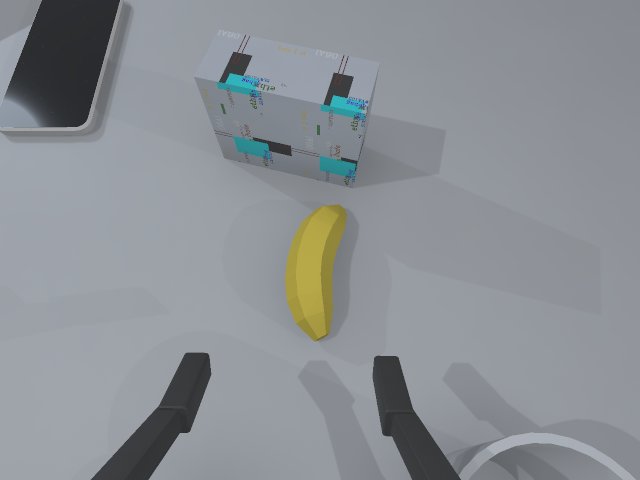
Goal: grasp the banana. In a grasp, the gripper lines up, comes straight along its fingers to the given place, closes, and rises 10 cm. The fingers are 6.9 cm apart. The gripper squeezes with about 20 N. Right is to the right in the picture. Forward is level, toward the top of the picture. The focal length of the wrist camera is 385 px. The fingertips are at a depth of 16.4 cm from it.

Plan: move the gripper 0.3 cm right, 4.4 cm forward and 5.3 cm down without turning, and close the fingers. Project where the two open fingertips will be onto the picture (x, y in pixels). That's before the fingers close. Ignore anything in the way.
[246, 294] and [361, 296]

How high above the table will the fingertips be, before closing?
1.1 cm

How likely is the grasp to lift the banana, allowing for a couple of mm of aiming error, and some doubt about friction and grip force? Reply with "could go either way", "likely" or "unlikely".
likely
